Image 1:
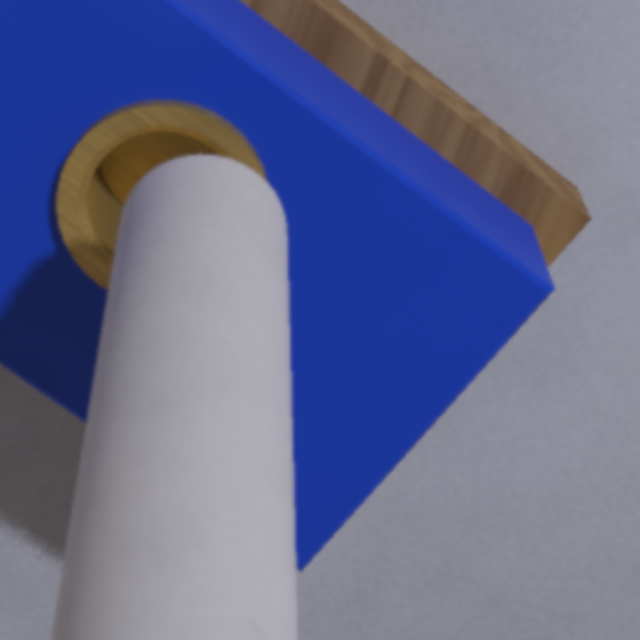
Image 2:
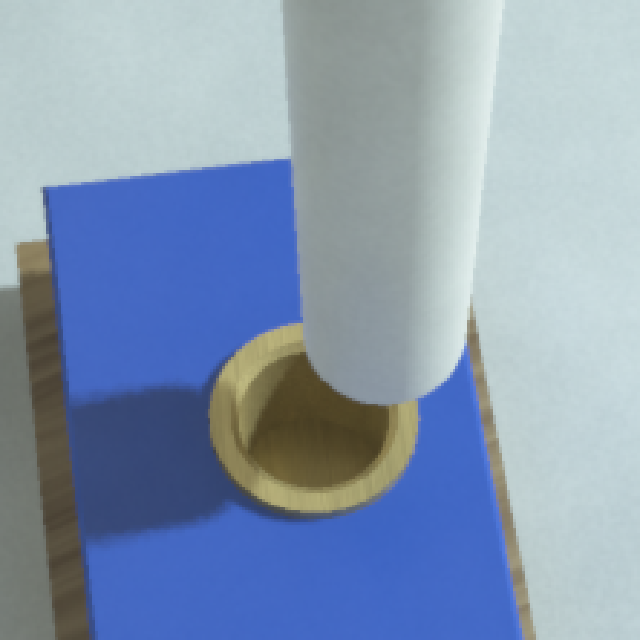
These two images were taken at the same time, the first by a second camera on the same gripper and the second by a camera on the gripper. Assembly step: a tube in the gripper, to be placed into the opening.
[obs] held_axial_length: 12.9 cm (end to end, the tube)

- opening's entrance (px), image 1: (163,207)
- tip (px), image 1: (203,232)
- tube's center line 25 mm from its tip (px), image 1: (194,356)
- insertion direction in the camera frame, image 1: [-0.02, -0.37, 0.93]
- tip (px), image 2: (384,329)
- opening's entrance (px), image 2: (314,415)
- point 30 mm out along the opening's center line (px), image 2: (319,271)
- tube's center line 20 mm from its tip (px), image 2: (386,227)
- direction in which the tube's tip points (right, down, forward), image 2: [0.05, 0.33, 0.94]
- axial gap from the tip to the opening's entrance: 19.1 mm
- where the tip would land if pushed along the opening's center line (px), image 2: (375,416)
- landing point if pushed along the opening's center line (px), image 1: (208,167)
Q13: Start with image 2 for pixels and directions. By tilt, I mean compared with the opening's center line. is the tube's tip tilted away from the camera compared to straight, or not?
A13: yes
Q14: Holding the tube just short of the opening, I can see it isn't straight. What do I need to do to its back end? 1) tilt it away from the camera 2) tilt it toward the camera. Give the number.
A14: 1
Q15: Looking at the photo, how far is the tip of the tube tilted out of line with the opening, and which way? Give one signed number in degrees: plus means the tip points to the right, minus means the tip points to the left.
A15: 2°
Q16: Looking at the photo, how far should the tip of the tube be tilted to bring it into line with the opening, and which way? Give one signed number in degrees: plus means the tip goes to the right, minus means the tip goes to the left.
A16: -2°
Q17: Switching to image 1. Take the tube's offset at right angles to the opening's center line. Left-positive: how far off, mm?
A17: -4.0 mm
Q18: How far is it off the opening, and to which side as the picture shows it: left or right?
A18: 4.0 mm to the right
